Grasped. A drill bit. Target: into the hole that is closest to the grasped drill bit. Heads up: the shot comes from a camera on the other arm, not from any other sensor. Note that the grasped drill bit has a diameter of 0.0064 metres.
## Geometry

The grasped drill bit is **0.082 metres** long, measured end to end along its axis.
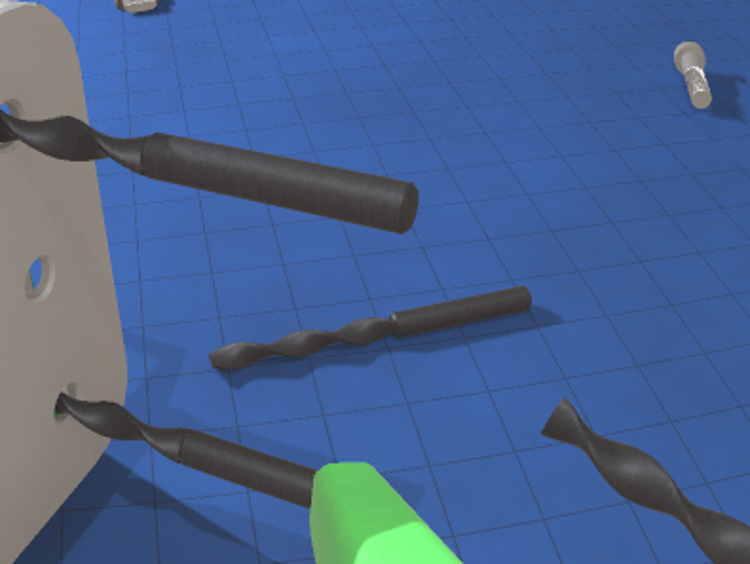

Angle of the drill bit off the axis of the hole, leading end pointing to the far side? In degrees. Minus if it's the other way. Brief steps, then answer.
If it were straight, the drill bit would be seen about 87° from end-on
It's seen about 82° from end-on
Its back end leans 87 - 82 = 5° to the near side, so its leading end points to the far side
So: +5
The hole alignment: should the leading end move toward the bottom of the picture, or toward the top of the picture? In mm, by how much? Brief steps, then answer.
Leading end at x=552, y=415, hole at x=40, y=279
Gap along the axis ≈ 83.1 mm
Pushed straight in, it lands at x=40, y=272
Its miss has a component of 6.4 px toward the top of the picture
Scale that way ≈ 6.1 px/mm
Offset = 6.4 / 6.1 = 1.0 mm
So: down, 1.0 mm
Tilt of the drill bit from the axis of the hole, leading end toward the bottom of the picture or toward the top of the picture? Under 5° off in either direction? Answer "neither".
up
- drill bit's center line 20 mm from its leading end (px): x=672, y=502
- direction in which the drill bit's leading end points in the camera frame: [-0.66, -0.50, 0.55]
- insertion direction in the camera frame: [-0.85, -0.21, 0.48]
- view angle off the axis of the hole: 56°
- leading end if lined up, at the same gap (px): x=550, y=423
